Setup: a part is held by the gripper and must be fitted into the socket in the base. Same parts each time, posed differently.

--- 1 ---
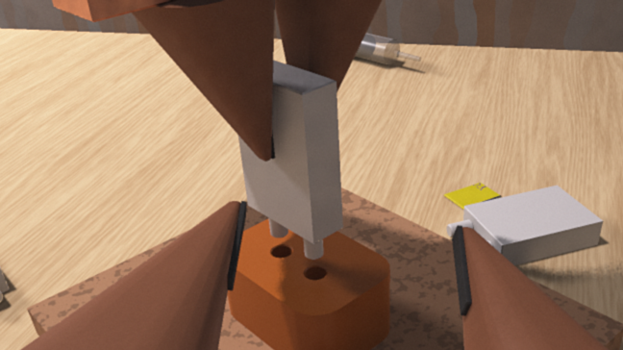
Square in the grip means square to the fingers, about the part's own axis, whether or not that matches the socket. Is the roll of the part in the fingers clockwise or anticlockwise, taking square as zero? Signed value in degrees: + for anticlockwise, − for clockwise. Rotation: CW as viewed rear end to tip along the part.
0
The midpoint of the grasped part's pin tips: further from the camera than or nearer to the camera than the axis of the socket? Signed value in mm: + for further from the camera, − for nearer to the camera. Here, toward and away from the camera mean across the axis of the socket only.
0.0
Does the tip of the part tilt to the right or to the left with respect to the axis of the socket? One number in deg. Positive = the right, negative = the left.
0
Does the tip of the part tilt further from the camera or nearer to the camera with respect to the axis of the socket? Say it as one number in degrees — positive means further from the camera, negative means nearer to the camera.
0
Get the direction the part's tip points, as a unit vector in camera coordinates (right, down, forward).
[0.07, 0.82, 0.57]

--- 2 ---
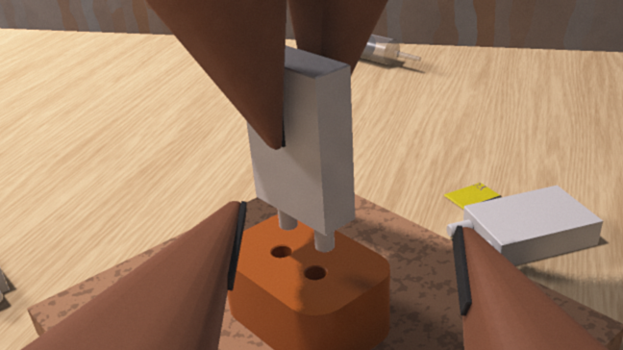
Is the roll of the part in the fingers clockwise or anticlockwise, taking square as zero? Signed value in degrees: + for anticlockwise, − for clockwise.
0
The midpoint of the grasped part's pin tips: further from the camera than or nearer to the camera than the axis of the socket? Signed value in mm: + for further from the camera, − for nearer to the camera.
-4.3
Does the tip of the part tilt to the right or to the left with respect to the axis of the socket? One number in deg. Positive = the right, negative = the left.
0
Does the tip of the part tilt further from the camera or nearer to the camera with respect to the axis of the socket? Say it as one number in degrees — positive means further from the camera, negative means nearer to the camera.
0
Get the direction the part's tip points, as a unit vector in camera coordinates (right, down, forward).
[0.07, 0.82, 0.57]

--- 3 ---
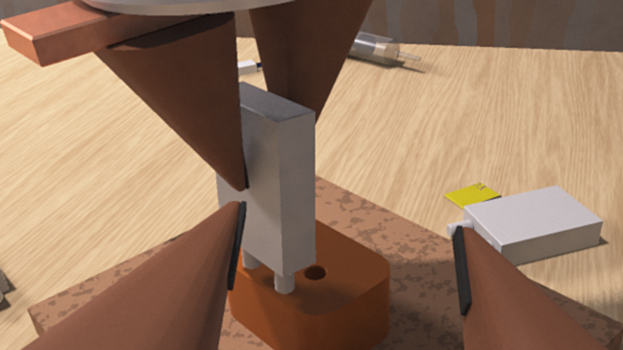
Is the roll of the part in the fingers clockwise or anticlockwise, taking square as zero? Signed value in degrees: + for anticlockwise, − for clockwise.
0
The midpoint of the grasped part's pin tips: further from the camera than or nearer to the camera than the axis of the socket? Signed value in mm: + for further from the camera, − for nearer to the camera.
-10.9
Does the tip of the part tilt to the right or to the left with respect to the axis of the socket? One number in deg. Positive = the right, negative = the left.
-4
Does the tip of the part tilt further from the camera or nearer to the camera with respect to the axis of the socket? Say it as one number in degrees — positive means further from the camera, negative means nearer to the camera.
-3
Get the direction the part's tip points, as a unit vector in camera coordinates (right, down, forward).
[0.01, 0.85, 0.52]

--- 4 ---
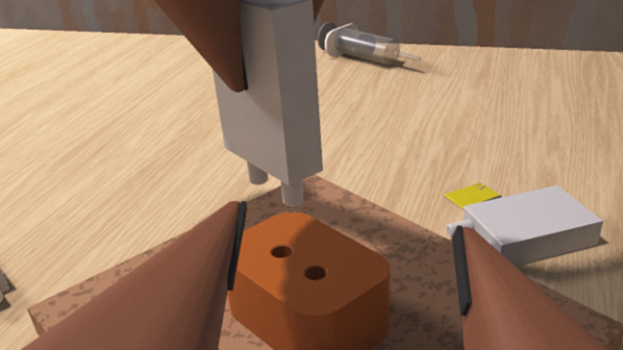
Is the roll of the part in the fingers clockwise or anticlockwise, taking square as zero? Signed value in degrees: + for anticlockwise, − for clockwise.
0
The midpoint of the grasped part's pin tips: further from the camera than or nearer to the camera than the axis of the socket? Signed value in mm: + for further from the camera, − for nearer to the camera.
-3.2
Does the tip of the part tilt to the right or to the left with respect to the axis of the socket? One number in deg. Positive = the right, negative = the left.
0
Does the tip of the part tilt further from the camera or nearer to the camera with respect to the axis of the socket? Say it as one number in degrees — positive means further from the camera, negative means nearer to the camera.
0
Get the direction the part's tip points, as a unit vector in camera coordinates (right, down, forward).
[0.07, 0.82, 0.57]
